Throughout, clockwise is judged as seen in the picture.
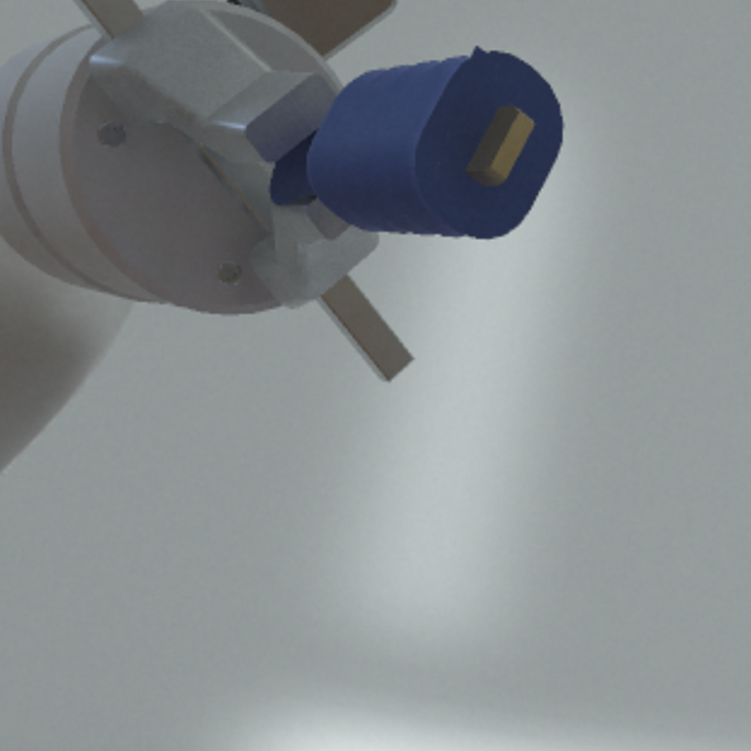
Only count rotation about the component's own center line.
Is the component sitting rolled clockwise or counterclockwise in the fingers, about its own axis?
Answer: counterclockwise
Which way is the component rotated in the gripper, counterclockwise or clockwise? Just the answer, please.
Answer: counterclockwise
